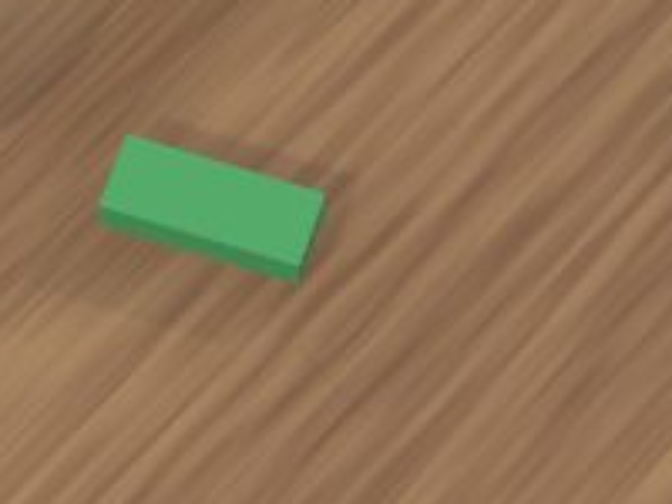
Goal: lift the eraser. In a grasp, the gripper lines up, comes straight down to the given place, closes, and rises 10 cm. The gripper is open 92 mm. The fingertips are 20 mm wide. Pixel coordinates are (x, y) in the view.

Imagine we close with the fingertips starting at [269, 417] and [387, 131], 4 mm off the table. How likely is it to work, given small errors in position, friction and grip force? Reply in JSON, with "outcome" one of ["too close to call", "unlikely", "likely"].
{"outcome": "too close to call"}
